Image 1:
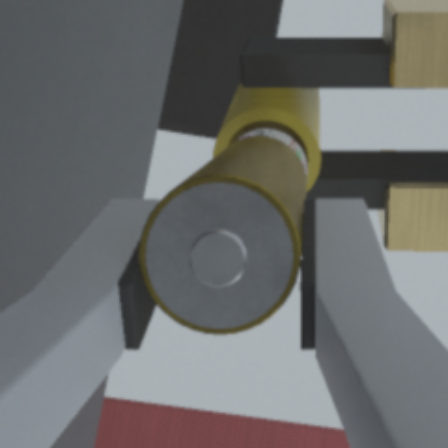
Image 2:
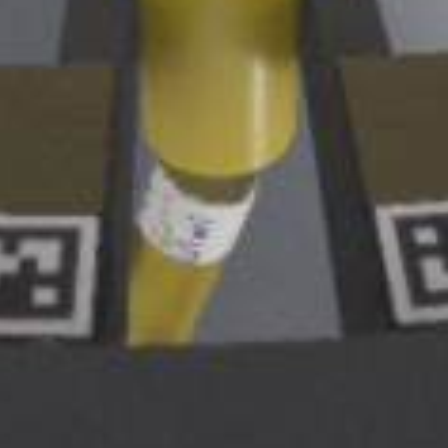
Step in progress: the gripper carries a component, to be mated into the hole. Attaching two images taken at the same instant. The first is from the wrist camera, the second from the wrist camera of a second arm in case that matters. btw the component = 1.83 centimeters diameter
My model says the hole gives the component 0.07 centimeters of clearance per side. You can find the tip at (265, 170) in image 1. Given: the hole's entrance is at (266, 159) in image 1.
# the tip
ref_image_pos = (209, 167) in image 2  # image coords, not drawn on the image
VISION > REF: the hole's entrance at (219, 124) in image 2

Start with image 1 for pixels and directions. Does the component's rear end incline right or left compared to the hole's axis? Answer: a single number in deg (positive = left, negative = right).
+3
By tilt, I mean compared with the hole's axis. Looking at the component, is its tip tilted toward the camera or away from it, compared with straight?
away
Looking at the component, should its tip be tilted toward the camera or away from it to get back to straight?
toward
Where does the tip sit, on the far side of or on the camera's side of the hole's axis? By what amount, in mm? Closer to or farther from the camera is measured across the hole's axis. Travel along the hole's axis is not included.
1.8 mm to the camera's side
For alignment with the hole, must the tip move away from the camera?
Yes
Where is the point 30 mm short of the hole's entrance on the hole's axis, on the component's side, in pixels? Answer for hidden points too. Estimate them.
(254, 224)
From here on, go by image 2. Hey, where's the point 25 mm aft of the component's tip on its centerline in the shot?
(174, 256)
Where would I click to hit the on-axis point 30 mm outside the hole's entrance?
(219, 240)
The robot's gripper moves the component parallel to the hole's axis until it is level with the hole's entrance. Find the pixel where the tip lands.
(209, 126)
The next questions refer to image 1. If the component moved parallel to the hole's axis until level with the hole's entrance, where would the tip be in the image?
(269, 153)
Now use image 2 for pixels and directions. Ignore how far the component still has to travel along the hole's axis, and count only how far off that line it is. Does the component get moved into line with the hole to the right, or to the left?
right
